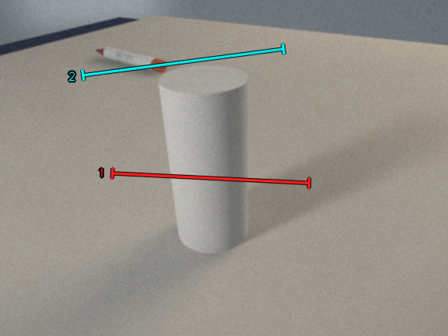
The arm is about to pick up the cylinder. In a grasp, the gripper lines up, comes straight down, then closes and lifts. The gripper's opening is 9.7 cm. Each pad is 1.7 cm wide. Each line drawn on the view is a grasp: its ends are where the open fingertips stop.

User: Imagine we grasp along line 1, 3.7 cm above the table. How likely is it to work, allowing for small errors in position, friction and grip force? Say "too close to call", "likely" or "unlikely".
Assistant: likely
